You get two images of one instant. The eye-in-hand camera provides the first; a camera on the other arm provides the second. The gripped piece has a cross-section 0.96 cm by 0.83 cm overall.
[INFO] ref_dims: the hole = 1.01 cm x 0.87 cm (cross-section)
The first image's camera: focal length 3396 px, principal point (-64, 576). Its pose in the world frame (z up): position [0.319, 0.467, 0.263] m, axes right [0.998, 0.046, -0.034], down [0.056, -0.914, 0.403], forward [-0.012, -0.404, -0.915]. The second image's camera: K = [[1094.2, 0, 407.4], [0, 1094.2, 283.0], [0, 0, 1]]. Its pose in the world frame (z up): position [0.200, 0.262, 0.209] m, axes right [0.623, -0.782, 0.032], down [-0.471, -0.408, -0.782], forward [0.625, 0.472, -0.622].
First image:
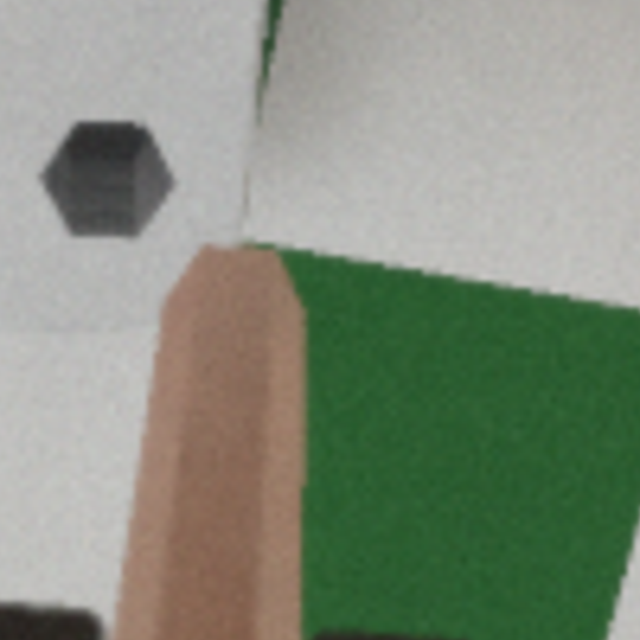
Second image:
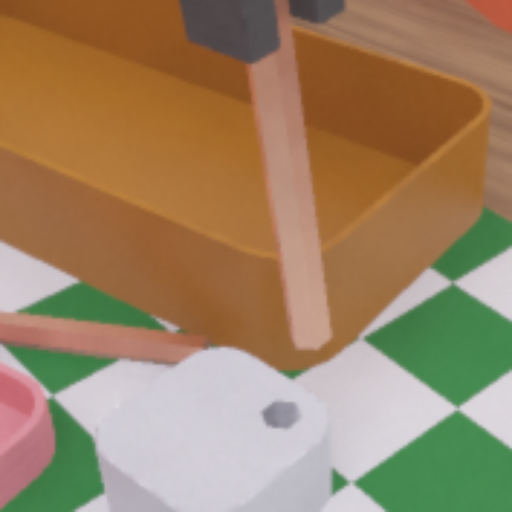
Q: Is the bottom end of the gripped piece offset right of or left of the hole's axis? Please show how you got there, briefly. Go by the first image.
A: Tip at (233, 305), hole at (107, 179)
Gap along the axis ≈ 20.1 mm
Pushed straight in, it lands at (221, 215)
Its miss has a component of 109.5 px right
Scale that way ≈ 13.76 px/mm
Offset = 109.5 / 13.76 = 8.0 mm
So: Right
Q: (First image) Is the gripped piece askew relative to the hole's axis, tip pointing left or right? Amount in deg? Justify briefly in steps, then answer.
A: Tip at (233, 305)
50 mm back along its center line: (212, 566)
If it were straight, that would be at (276, 610)
The difference has a component of 60.8 px left
At about 18.59 px/mm, that's 60.8 / 18.59 = 3.3 mm
Its rear end leans asin(3.3 / 50) = 4° that way, so its tip points right
So: Right, 4 degrees
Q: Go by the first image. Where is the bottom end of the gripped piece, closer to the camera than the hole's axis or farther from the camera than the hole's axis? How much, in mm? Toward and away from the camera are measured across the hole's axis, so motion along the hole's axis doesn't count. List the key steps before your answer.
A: The first image: tip at (233, 305), hole at (107, 179)
The second image: tip at (310, 336), hole at (281, 414)
Let g be the gap along the axis, d the offset away from the first image's camera, and s the offset to the right in the first image
s ≈ 8.0 mm
In the first image it looks 8.9 mm out along the axis: 0.29 g + 0.95 d - 0.05 s = 8.9
In the second image it looks 17.2 mm out along the axis: 0.7 g - 0.42 d + 0.57 s = 17.2
Solving: g = 20.2 mm, d = 3.6 mm
So: Farther, 3.6 mm
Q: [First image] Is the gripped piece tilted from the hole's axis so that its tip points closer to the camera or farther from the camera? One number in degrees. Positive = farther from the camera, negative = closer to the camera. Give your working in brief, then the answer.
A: If it were straight, the gripped piece would be seen about 19° from end-on
It's seen about 16° from end-on
Its rear end leans 19 - 16 = 3° closer to the camera, so its tip points farther from the camera
So: 3
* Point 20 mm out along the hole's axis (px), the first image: (111, 267)
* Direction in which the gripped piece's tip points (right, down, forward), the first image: [0.11, -0.35, 0.93]
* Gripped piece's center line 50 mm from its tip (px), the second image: (283, 150)
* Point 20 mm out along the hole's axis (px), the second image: (278, 351)
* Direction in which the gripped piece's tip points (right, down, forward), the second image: [0.05, 0.76, 0.64]
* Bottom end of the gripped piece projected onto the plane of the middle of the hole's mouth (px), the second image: (312, 399)
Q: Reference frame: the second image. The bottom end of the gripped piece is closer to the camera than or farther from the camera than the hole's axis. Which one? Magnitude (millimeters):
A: Farther, 4.4 mm
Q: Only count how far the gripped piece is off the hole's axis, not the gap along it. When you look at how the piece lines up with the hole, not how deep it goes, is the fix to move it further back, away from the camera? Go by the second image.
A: No
